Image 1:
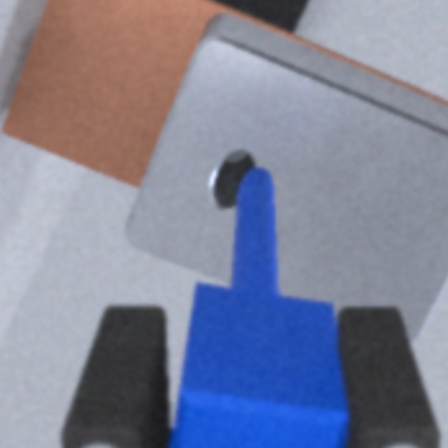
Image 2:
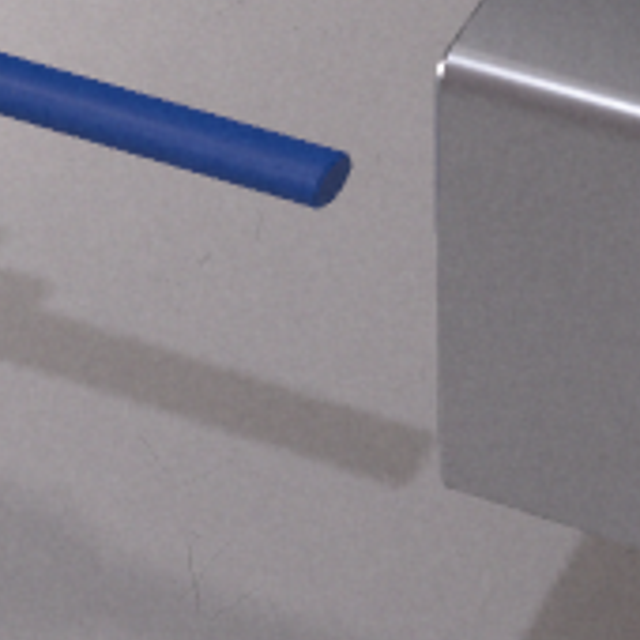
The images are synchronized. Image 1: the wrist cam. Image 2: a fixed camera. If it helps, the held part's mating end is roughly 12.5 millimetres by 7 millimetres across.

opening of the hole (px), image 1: (233, 181)
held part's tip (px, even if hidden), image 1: (255, 196)
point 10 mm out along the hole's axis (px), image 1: (232, 194)
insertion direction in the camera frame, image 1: [-0.06, -0.28, 0.96]
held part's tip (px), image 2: (334, 181)
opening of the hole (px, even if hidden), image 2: (507, 284)
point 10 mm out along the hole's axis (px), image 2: (441, 264)
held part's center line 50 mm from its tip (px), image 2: (23, 90)
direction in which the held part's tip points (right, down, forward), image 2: [0.90, 0.29, -0.33]
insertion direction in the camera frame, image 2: [0.90, 0.29, -0.33]
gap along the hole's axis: 29.7 mm
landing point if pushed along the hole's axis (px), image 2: (529, 238)
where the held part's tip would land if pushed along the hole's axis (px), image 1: (256, 156)
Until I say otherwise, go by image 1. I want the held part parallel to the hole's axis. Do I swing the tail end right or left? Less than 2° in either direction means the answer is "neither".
neither
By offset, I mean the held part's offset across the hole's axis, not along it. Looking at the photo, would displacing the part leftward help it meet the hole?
Yes
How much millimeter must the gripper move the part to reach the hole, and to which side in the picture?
4.7 mm to the left
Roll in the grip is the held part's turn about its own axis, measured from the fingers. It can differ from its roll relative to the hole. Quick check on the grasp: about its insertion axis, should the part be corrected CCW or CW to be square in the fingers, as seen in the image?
CCW
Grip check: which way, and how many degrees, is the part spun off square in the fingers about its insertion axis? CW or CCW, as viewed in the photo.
CW 10°
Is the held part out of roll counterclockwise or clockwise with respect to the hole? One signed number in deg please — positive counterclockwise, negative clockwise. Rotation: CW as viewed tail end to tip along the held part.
+13
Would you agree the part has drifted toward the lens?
Yes
